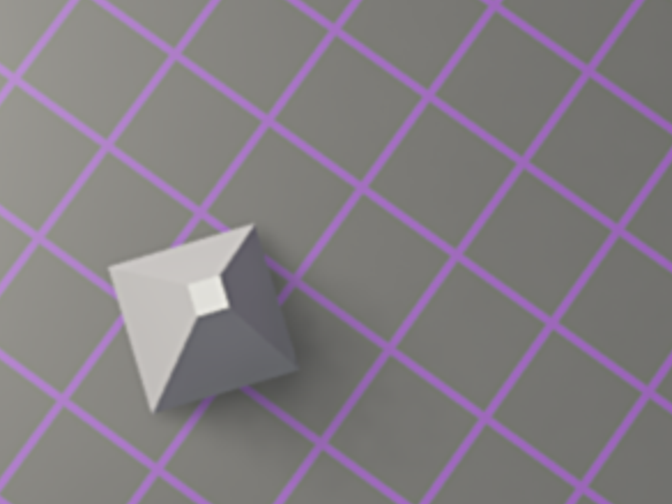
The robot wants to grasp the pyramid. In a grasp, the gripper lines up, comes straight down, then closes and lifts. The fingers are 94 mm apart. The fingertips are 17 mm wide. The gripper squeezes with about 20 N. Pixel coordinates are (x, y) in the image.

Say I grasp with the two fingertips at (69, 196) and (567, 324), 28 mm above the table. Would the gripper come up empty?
Yes
